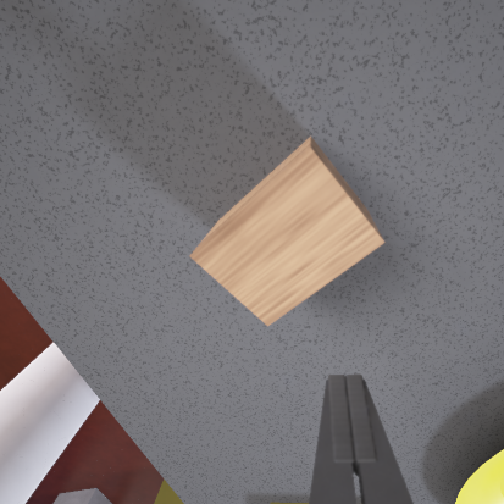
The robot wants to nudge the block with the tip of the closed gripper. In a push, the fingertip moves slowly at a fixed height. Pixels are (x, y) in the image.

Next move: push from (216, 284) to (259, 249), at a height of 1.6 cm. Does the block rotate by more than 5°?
No
